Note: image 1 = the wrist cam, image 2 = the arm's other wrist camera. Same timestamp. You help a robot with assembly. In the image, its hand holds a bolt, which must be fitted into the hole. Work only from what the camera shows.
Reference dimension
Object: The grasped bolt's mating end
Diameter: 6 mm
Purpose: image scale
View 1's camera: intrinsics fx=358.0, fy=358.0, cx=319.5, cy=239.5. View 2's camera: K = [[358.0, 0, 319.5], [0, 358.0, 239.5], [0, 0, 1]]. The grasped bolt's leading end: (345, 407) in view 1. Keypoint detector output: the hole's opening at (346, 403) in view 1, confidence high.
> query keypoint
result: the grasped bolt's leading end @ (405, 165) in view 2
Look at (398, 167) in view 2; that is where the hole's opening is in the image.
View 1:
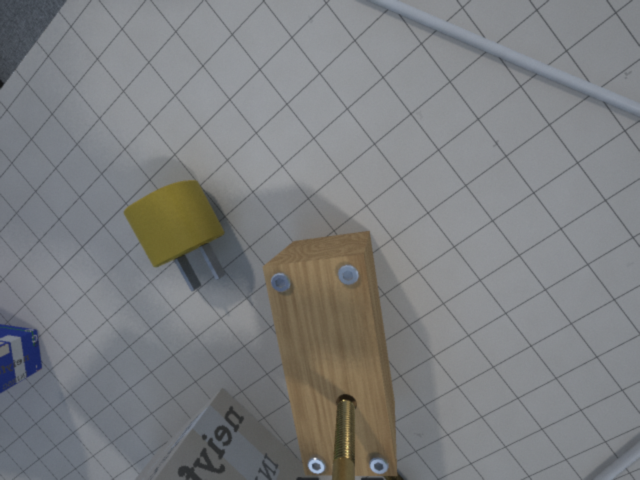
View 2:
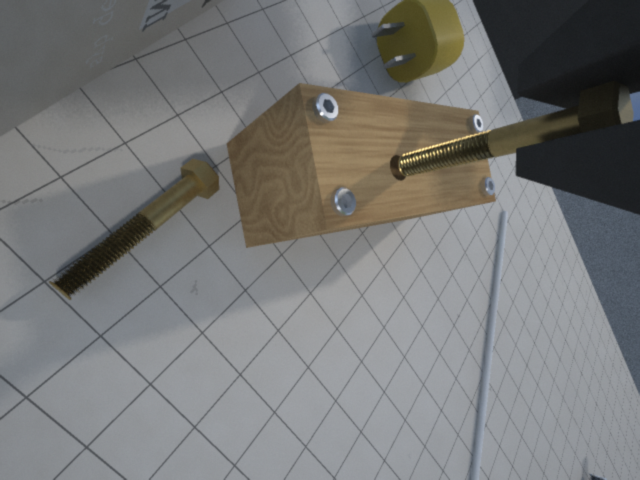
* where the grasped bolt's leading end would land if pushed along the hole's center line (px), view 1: (346, 403)
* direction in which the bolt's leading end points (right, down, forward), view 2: [-0.61, 0.03, 0.79]
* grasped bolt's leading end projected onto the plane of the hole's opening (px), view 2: (398, 167)
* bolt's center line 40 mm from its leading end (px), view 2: (589, 119)
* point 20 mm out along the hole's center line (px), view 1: (338, 449)
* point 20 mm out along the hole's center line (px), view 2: (468, 142)
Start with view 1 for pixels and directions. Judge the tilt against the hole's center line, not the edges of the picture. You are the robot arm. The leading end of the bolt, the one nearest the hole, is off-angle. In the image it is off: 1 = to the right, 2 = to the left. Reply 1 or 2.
2
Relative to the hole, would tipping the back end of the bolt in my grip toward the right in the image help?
No
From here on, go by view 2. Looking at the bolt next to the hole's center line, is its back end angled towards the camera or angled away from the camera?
towards
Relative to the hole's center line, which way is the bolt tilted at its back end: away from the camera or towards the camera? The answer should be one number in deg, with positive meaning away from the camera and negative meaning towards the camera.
-1.7
